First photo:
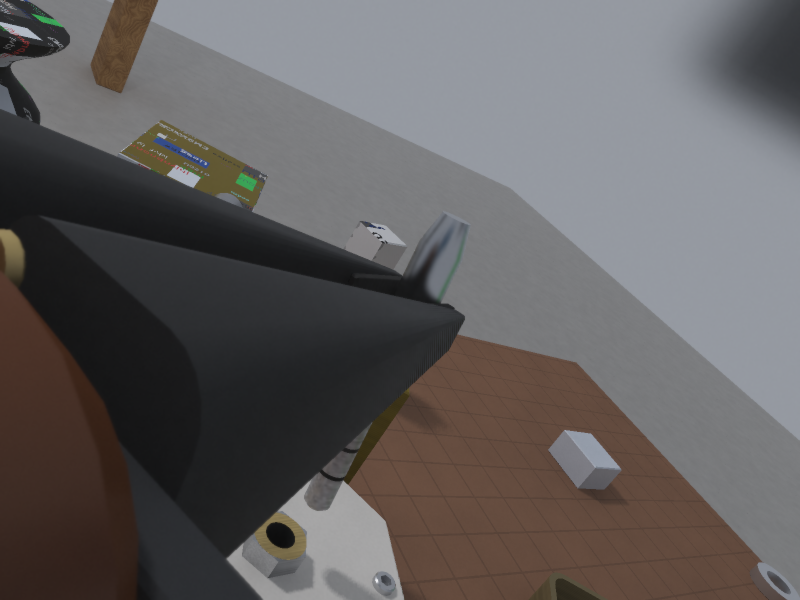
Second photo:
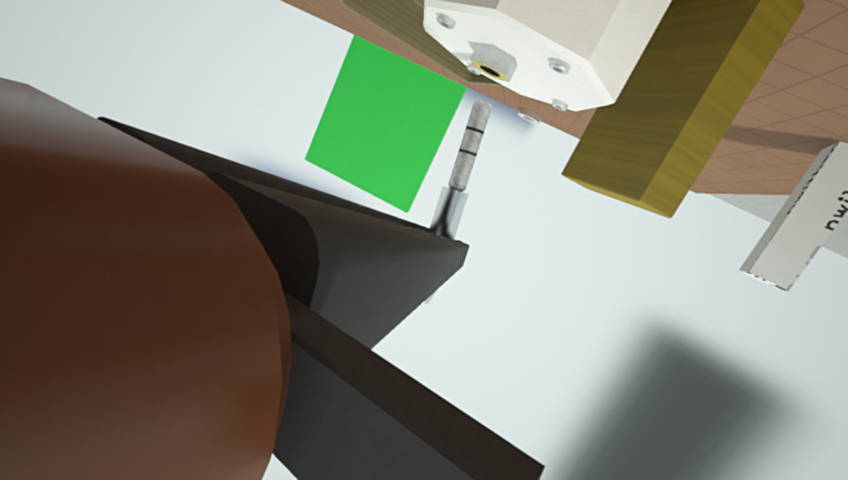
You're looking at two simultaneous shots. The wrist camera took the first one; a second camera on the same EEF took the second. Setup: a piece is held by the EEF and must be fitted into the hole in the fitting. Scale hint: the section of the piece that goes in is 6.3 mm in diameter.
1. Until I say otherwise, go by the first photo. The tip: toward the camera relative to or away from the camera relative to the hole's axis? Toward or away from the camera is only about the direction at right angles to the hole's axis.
Away

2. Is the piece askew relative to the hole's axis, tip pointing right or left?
Right

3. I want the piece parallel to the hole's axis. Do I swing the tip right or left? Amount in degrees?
Left, 6.8 deg

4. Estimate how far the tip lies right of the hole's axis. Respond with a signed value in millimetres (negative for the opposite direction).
3

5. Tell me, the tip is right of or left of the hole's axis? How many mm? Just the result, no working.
Right, 3 mm

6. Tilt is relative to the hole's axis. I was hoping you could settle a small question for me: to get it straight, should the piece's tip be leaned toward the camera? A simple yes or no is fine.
No

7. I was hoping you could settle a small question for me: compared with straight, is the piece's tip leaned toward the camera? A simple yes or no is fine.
Yes

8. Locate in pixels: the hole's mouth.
(280, 535)

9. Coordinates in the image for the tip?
(315, 504)

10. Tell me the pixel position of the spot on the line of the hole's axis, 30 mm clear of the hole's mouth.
(344, 439)

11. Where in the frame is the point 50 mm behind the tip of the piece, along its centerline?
(410, 311)

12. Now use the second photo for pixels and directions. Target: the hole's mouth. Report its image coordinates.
(489, 71)

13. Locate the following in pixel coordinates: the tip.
(483, 102)

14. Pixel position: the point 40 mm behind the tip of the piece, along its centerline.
(447, 217)

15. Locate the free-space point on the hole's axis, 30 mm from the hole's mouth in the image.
(447, 159)

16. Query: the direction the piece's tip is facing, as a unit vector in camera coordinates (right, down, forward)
[0.30, -0.94, -0.17]

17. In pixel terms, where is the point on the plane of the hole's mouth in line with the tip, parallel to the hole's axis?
(495, 78)

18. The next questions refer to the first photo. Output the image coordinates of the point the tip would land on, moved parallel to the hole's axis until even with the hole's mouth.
(298, 528)
